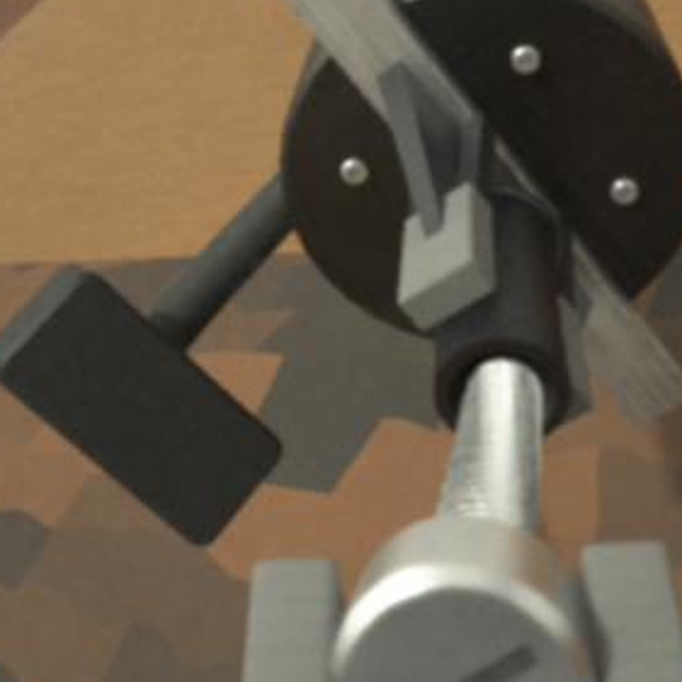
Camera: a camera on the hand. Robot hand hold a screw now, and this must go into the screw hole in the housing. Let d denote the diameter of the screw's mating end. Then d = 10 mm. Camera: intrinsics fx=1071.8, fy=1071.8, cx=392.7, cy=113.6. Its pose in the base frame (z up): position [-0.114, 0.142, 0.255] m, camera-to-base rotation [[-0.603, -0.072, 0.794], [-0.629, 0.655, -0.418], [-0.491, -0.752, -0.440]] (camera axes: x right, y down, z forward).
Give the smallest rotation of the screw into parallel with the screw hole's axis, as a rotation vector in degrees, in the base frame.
[-15, -14, -5]

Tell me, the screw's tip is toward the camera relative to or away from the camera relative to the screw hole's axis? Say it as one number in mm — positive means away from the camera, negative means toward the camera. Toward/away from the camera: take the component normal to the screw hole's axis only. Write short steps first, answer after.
Leading end at x=504, y=395, screw hole at x=502, y=395
Gap along the axis ≈ 9.6 mm
Pushed straight in, it lands at x=502, y=349
Its miss has a component of 45.6 px toward the camera
Scale that way ≈ 5.79 px/mm
Offset = 45.6 / 5.79 = 7.9 mm
Final answer: -7.9

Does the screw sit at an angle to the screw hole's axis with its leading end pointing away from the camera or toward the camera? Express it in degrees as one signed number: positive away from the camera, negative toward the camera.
21

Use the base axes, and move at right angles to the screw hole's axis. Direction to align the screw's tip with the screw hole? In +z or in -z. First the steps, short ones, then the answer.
Move right ≈ -0.3 mm, along [-0.67, -0.62, -0.41]
Move away from the camera ≈ 7.9 mm, along [0.21, 0.37, -0.91]
z: -0.3 × -0.41 + 7.9 × -0.91 = -7.1 mm
Final answer: -z

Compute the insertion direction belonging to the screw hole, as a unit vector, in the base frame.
[0.72, -0.69, -0.11]

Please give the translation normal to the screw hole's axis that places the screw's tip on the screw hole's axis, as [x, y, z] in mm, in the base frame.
[1.9, 3.1, -7.0]
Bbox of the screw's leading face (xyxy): [468, 359, 542, 431]
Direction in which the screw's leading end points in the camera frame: [0.15, -0.07, 0.99]
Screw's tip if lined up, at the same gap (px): x=504, y=442
